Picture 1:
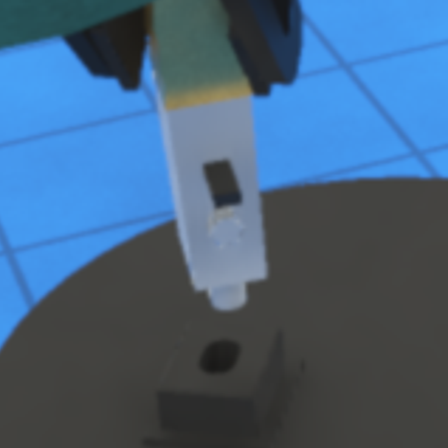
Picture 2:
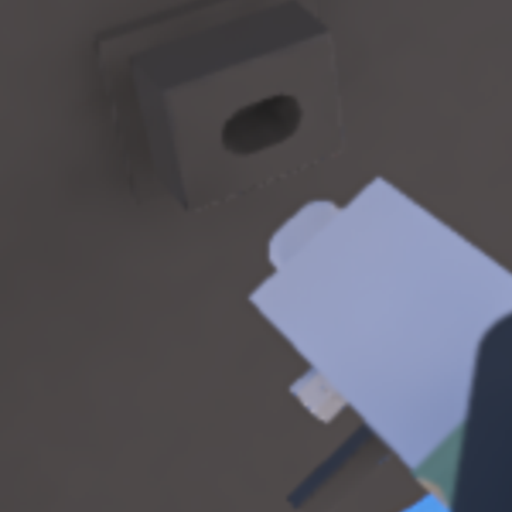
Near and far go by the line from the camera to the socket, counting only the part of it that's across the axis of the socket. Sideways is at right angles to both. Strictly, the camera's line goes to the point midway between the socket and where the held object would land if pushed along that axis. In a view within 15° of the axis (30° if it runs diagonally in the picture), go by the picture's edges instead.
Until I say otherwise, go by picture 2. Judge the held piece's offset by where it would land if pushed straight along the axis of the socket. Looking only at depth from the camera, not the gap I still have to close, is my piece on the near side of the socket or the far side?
It's on the far side.

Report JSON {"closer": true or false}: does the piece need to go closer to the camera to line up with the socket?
{"closer": true}

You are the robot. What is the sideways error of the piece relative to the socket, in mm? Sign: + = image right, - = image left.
-3.9 mm

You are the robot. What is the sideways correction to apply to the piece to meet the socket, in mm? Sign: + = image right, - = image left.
+3.9 mm

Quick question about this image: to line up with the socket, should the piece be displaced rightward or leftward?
It should be displaced rightward.

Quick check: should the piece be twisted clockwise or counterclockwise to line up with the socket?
clockwise

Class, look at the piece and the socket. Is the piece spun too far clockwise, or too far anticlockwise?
anticlockwise

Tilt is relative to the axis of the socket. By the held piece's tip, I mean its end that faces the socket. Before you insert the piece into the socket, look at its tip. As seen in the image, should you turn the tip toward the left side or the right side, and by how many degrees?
The right side, 3 degrees

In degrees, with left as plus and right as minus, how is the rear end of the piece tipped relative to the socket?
-3°

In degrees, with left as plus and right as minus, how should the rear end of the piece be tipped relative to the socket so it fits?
+3°

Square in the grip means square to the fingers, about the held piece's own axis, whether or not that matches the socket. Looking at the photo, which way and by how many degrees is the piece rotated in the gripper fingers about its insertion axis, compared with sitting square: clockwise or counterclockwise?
counterclockwise, 24°

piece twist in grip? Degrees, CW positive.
-24°
